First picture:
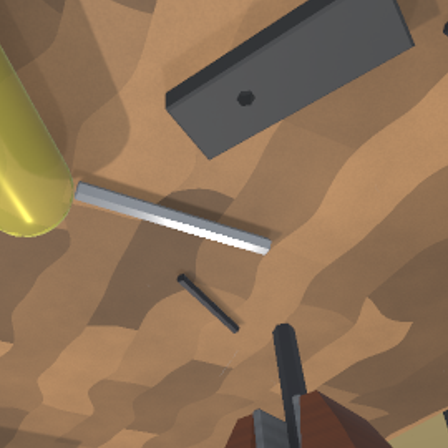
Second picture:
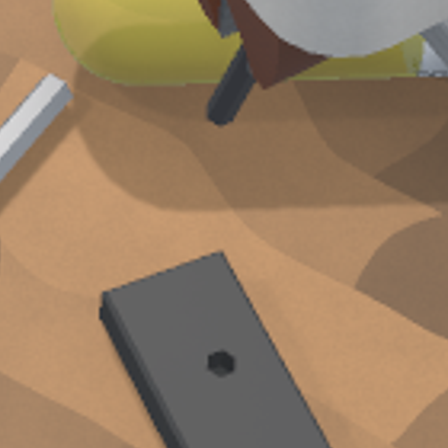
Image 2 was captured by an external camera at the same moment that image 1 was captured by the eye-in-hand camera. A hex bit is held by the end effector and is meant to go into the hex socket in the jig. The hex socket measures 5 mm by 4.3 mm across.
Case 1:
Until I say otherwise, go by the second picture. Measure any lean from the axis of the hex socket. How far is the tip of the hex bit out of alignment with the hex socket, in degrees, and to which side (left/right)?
14 degrees, left

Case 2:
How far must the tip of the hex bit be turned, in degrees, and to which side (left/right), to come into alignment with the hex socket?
14 degrees, right

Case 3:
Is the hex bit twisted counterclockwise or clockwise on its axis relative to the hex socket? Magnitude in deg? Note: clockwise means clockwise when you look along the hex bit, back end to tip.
Unclear from this view: probably between 17 degrees clockwise and 11 degrees counterclockwise. I'd look again from closer, or from another side.

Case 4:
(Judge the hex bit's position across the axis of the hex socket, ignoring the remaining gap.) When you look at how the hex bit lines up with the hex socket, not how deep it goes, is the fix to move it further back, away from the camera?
Yes

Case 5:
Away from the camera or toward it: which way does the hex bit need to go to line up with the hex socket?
away
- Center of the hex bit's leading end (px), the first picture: [283, 329]
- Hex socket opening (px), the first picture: [245, 98]
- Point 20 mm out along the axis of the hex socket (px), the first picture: [251, 146]
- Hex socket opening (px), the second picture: [221, 363]
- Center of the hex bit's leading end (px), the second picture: [218, 115]
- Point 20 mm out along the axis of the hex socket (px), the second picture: [230, 295]
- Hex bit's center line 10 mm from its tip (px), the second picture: [241, 75]
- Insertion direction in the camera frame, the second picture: [0.02, 0.61, 0.79]
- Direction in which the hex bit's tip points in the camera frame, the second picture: [-0.22, 0.57, 0.79]
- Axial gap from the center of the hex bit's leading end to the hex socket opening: 68.9 mm
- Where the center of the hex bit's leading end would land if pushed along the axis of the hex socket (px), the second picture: [188, 372]
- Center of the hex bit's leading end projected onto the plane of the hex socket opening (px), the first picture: [254, 114]

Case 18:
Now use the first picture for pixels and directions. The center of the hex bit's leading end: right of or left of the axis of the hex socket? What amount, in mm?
Right, 1.7 mm

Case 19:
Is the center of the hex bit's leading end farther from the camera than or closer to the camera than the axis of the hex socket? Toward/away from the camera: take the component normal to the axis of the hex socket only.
Farther

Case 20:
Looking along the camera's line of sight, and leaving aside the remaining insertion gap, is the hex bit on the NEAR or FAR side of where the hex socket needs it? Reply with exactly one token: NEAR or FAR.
FAR
